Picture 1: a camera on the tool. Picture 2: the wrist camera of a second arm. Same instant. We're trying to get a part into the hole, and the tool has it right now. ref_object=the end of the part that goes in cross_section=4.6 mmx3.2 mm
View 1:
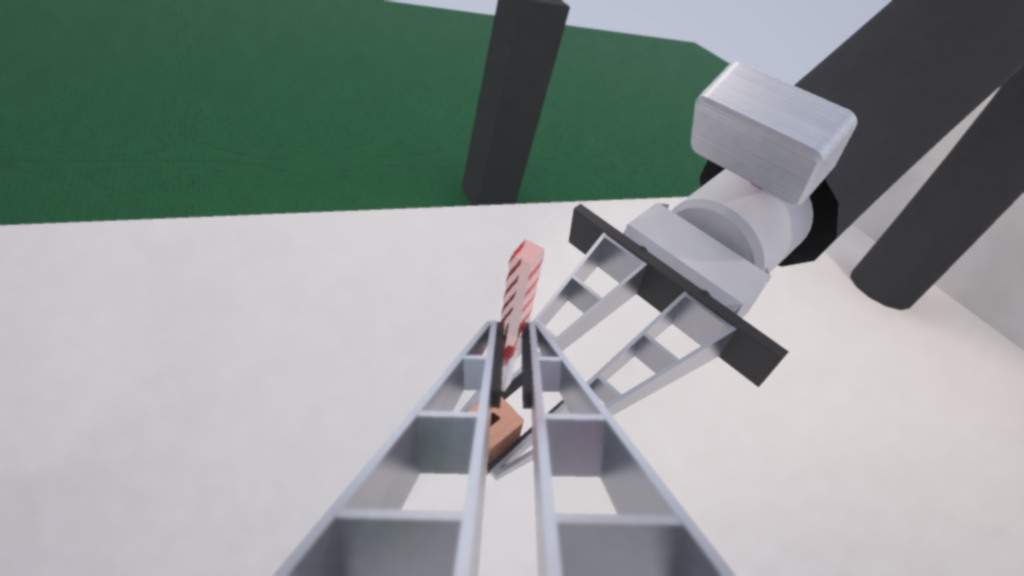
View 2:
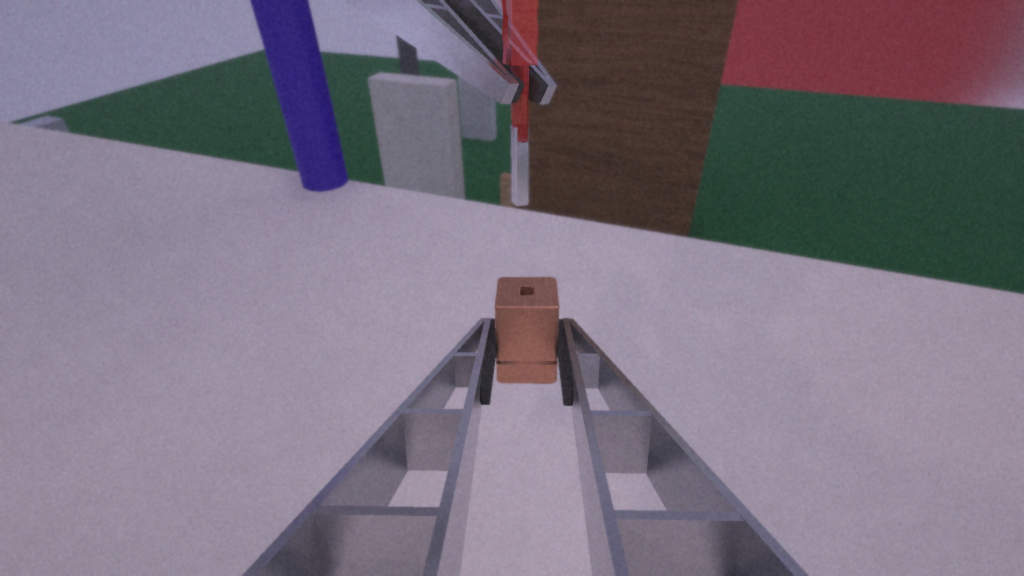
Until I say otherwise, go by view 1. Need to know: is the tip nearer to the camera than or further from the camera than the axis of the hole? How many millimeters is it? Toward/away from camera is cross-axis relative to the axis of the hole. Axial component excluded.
0.5 mm nearer
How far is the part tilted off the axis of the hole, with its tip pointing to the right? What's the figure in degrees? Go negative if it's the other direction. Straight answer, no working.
0
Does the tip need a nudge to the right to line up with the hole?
no
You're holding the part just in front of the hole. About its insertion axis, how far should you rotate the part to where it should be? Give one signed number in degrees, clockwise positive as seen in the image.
+16°
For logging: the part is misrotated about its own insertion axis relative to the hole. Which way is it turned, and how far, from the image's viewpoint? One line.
counterclockwise 16 degrees
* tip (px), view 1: [503, 384]
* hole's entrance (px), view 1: [492, 418]
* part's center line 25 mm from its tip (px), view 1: [512, 336]
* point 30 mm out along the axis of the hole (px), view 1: [500, 371]
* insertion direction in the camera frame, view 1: [-0.11, 0.67, 0.73]
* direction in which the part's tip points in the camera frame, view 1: [-0.11, 0.67, 0.73]
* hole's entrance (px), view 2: [527, 290]
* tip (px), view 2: [520, 203]
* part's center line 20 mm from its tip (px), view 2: [519, 116]
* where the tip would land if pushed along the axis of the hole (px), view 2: [520, 291]
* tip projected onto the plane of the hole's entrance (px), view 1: [496, 421]
